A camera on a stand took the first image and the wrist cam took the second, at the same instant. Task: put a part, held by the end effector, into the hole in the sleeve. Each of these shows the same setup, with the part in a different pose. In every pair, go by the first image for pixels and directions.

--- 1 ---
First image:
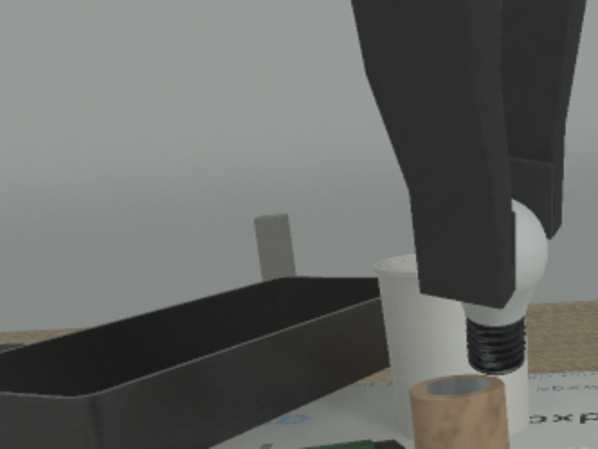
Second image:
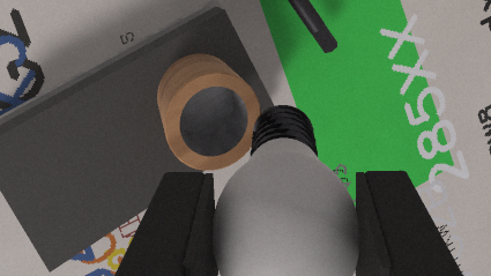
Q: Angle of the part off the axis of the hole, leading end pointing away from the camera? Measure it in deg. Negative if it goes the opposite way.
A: +22
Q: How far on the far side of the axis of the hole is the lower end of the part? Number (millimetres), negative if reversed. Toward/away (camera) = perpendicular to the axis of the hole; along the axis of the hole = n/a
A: +14.7

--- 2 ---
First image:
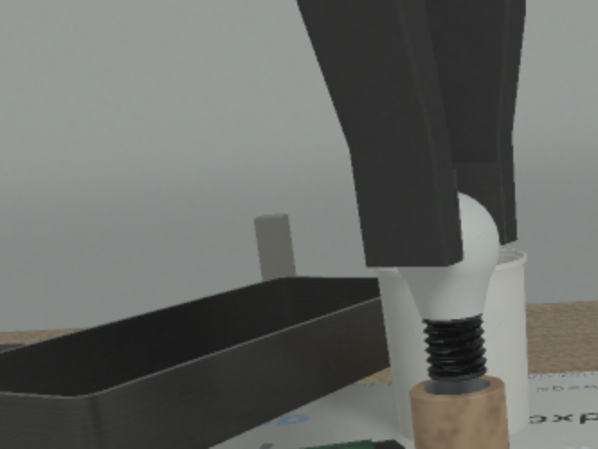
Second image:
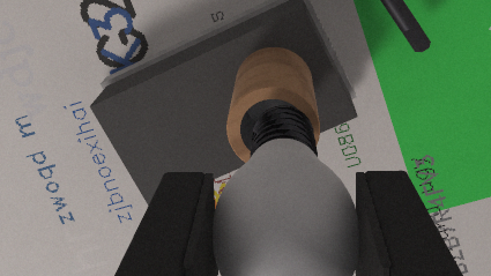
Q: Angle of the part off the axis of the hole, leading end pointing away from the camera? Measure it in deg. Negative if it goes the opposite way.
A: 0
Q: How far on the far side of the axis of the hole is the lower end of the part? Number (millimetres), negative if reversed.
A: +2.8

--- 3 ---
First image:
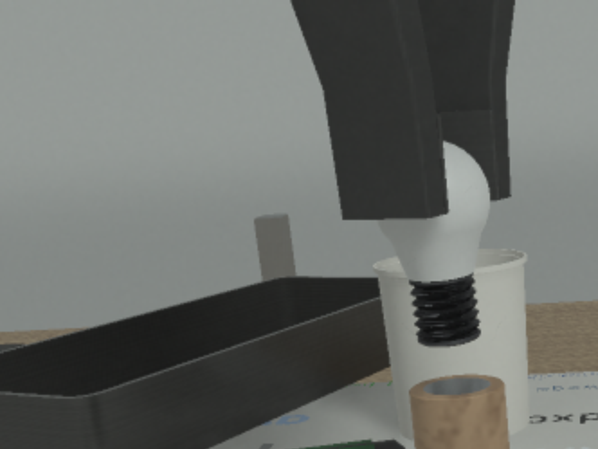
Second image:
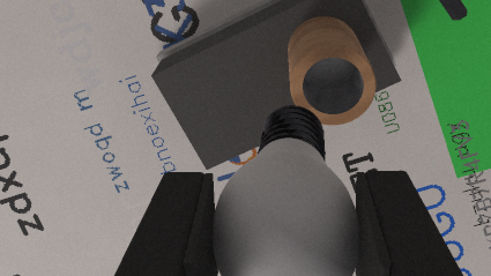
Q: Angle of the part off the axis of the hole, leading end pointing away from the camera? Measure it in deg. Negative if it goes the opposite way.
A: +4
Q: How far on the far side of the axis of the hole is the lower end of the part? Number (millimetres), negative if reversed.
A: -13.8

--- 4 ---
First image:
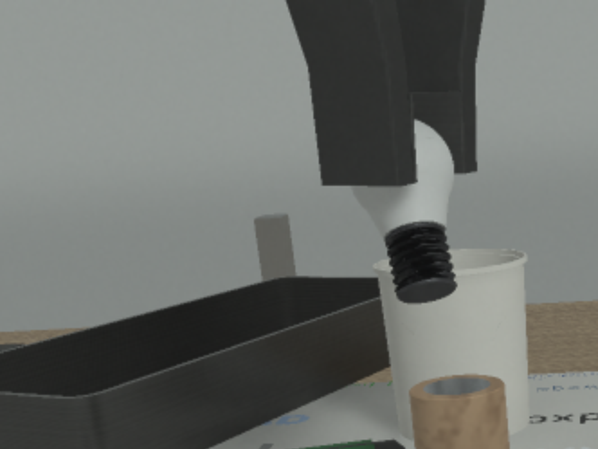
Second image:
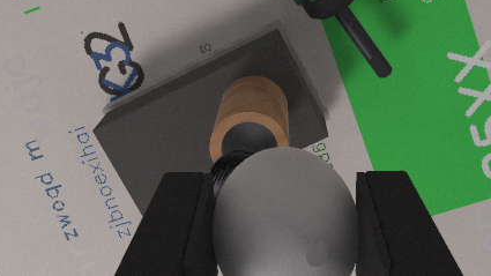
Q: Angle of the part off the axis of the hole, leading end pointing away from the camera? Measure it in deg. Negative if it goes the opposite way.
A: -28
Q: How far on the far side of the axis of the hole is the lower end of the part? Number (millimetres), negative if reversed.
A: +0.9

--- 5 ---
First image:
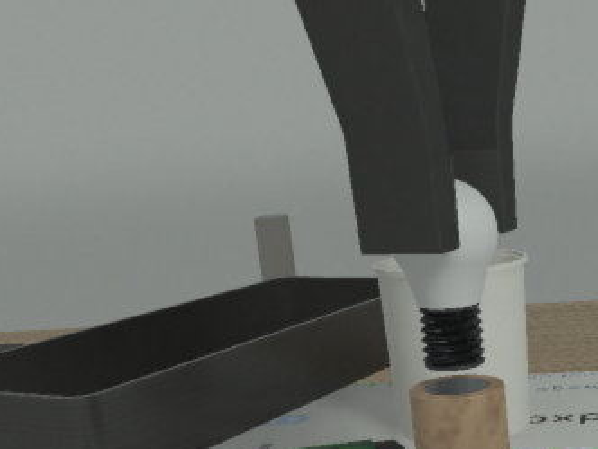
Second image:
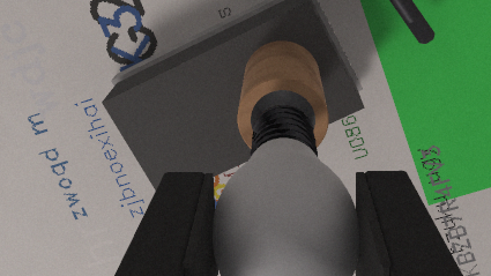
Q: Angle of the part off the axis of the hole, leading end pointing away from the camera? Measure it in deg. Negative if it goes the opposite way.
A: 0
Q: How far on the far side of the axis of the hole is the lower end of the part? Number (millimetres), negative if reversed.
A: 0.0
